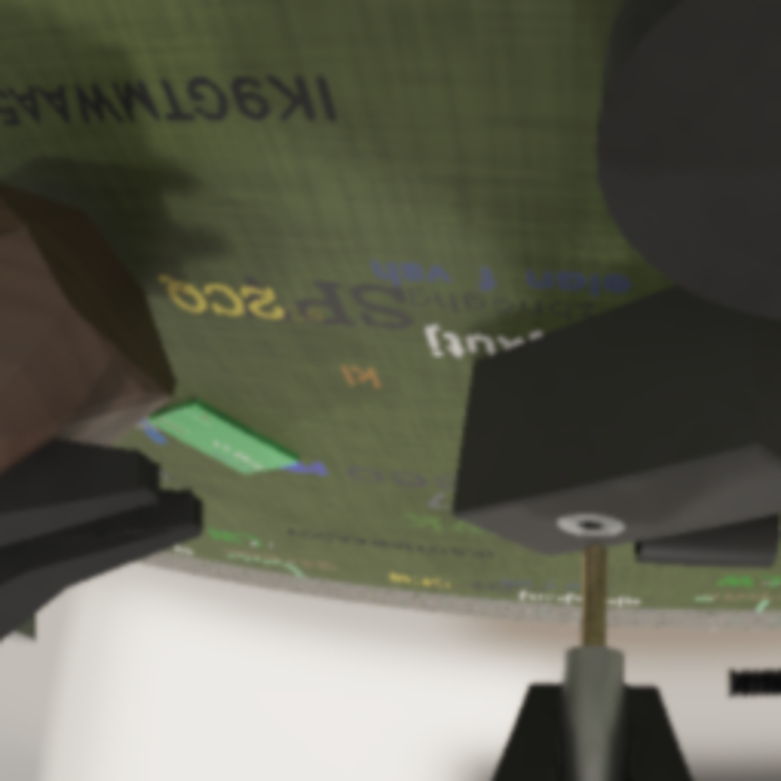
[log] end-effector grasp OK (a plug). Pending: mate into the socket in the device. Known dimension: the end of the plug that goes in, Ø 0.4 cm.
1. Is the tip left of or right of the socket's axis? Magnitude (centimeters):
Right, 0.09 cm
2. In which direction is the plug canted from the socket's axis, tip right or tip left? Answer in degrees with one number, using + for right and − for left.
-1
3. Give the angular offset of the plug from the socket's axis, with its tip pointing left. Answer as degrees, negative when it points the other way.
+1
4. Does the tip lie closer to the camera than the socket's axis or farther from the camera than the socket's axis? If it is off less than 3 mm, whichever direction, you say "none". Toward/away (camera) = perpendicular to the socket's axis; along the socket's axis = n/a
Farther
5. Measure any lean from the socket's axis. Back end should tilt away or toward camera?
away
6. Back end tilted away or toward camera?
toward
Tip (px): (595,547)
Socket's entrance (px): (591,525)
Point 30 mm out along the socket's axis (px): (582,716)
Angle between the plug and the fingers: 18 degrees
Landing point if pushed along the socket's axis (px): (595,536)
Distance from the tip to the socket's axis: 0.56 cm
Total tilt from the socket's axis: 6 degrees
